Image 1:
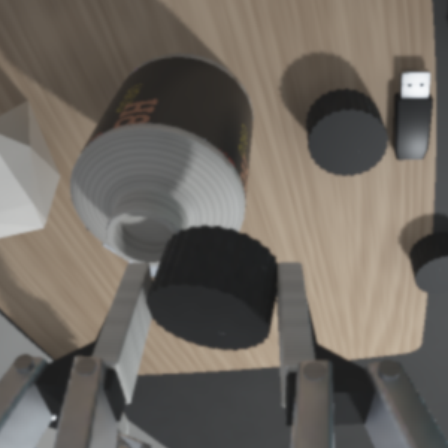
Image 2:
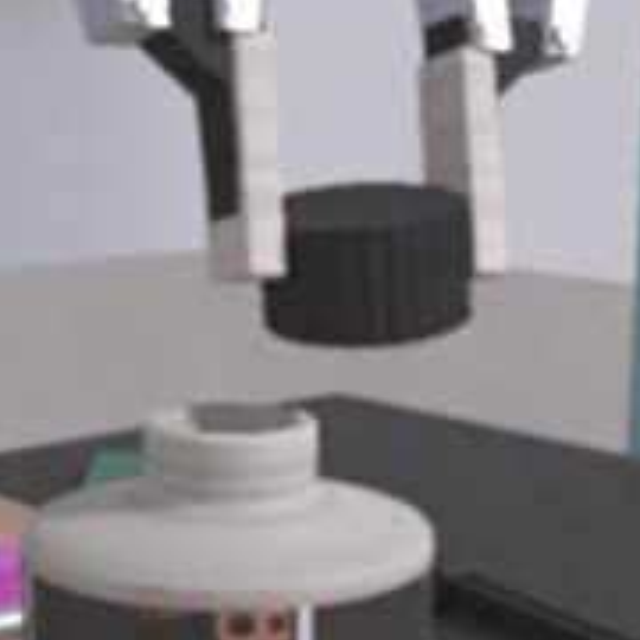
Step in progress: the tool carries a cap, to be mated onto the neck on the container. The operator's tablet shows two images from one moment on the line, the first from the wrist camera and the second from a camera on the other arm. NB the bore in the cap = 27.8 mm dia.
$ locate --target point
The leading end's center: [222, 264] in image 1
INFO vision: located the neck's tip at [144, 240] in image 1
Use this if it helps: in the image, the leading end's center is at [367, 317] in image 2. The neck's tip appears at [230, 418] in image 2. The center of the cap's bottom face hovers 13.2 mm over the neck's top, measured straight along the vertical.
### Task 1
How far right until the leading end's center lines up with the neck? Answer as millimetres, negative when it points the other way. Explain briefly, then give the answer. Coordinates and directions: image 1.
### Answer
Leading end at [222, 264], neck at [144, 240]
Gap along the axis ≈ 13.2 mm
Pushed straight on, it lands at [226, 231]
Its miss has a component of 78.5 px right
Scale that way ≈ 3.22 px/mm
Offset = 78.5 / 3.22 = 24.4 mm
Answer: -24.4

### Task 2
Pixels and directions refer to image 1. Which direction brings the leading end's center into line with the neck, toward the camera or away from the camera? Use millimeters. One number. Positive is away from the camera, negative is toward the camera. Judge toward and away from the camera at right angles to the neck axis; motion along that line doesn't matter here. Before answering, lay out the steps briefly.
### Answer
Image 1: leading end at [222, 264], neck at [144, 240]
Image 2: leading end at [367, 317], neck at [230, 418]
Let g be the gap along the axis, d the offset away from image 1's camera, and s the offset to the right in image 1
s ≈ 24.4 mm
In image 1 it looks 0.3 mm out along the axis: 0.75 g + 0.66 d - 0.08 s = 0.3
In image 2 it looks 16.4 mm out along the axis: 0.98 g - 0.21 d + 0.04 s = 16.4
Solving: g = 13.2 mm, d = -11.6 mm
Answer: 11.6

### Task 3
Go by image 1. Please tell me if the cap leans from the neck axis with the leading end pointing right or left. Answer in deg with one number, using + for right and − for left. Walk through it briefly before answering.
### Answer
Leading end at [222, 264]
10 mm back along its center line: [213, 294]
If it were straight, that would be at [218, 292]
The difference has a component of 4.0 px left
At about 3.7 px/mm, that's 4.0 / 3.7 = 1.1 mm
Its back end leans asin(1.1 / 10) = 6° that way, so its leading end points right
Answer: 6
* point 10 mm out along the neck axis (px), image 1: [137, 264]
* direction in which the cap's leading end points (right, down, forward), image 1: [0.18, -0.80, 0.57]
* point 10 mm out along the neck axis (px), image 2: [231, 353]
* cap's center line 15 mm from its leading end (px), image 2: [362, 226]
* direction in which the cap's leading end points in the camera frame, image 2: [0.05, 0.95, 0.31]
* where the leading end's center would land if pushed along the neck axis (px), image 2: [365, 398]

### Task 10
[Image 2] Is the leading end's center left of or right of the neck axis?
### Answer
right

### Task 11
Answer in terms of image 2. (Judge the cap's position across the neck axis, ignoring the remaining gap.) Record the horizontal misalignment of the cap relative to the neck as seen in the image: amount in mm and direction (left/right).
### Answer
21.0 mm right

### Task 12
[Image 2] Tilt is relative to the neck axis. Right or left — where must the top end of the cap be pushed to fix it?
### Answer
It must be pushed to the right.
